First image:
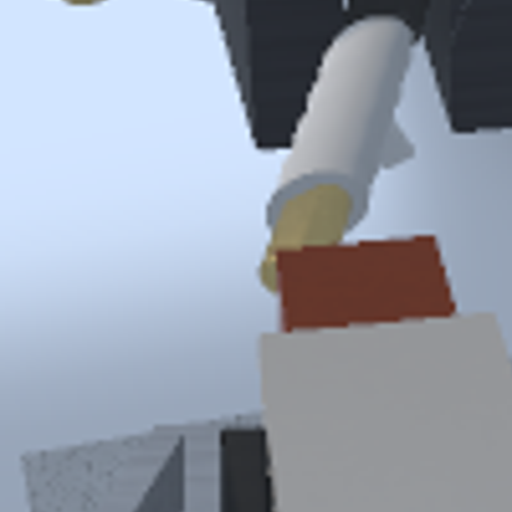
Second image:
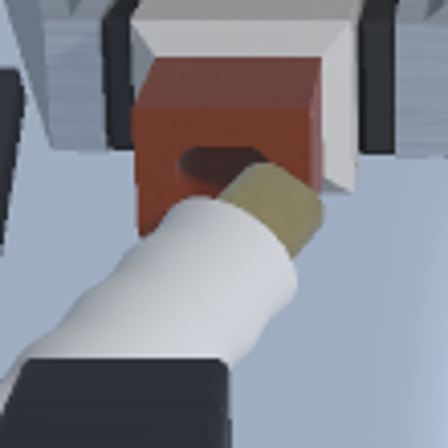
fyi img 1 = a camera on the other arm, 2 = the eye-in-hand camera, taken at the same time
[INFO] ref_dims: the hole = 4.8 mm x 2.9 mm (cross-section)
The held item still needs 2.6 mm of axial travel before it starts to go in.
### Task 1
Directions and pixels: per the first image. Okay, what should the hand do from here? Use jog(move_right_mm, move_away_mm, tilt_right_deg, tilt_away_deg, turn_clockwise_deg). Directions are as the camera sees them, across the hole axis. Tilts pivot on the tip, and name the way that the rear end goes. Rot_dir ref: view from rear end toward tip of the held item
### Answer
jog(3.2, 0.2, -16, -3, -31)
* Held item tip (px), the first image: (294, 272)
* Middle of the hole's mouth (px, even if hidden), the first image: (357, 292)
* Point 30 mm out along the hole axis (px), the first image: (306, 36)
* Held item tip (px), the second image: (284, 197)
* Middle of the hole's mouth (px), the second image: (223, 173)
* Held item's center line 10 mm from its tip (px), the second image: (199, 289)
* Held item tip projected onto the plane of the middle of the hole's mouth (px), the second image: (288, 176)
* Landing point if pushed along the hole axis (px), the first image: (298, 299)
